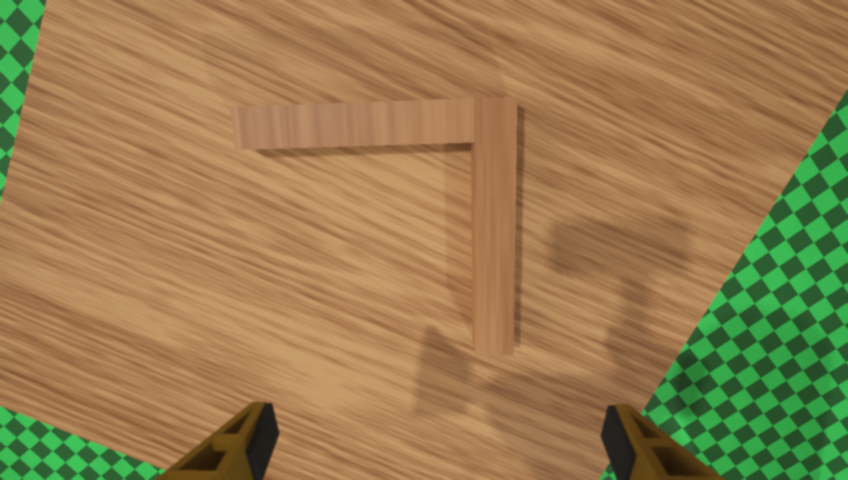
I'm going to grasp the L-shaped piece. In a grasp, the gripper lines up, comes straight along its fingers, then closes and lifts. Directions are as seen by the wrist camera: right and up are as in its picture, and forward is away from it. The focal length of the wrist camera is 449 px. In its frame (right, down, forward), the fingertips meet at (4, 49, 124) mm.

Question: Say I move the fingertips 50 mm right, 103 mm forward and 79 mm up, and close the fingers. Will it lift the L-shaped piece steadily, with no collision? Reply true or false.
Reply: true

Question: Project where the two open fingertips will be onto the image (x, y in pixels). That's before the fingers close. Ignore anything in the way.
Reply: (441, 181) and (620, 180)
